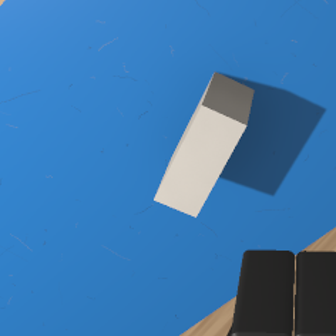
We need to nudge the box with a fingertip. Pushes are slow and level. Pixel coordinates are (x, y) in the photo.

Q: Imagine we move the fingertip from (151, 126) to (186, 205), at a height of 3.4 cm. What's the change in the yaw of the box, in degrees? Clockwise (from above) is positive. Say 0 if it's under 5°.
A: -31
